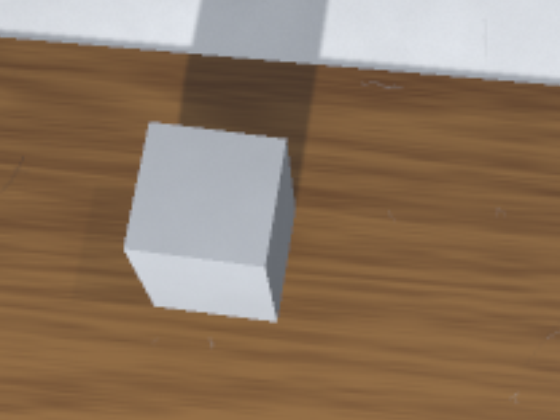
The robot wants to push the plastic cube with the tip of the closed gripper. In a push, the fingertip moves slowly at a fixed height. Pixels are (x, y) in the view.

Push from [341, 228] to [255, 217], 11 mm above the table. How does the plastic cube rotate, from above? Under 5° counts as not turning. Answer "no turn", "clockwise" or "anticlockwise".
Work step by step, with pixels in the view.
In the view, it goes mostly left.
The center of mass is at [216, 227]. Projected to the push's height, it's at [220, 240].
The push's line passes above the center of mass.
Pushing left, above the center of mass, turns it counterclockwise.
Answer: anticlockwise
